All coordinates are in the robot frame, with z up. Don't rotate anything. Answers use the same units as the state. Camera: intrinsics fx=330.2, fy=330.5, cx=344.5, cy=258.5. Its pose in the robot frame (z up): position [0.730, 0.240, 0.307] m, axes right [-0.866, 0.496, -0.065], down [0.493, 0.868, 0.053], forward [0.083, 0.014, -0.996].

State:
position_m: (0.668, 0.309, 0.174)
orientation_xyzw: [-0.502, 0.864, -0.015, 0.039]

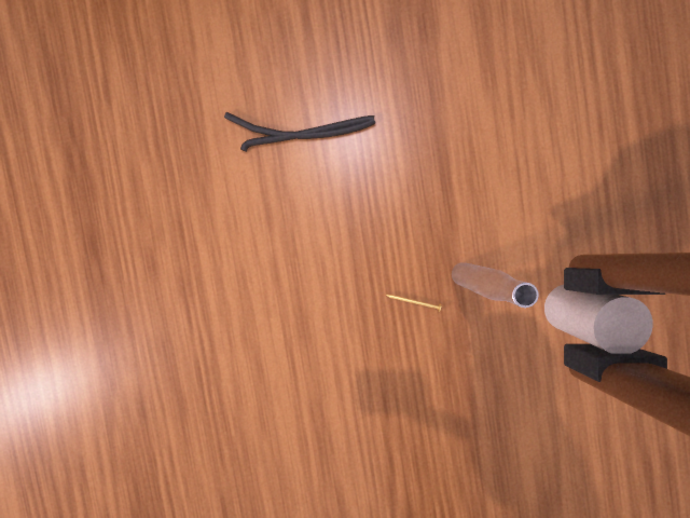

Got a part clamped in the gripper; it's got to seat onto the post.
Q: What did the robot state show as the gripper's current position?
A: (0.668, 0.309, 0.174)
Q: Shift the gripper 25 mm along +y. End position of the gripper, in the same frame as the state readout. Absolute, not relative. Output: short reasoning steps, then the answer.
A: Now at (0.668, 0.309, 0.174)
Move by (0.000, 0.025, 0.000)
x: 0.668 + 0.000 = 0.668
y: 0.309 + 0.025 = 0.334
z: 0.174 + 0.000 = 0.174
Final answer: (0.668, 0.334, 0.174)
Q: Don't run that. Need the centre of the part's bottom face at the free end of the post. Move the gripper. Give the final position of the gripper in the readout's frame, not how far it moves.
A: (0.667, 0.311, 0.133)
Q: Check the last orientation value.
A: [-0.502, 0.864, -0.015, 0.039]
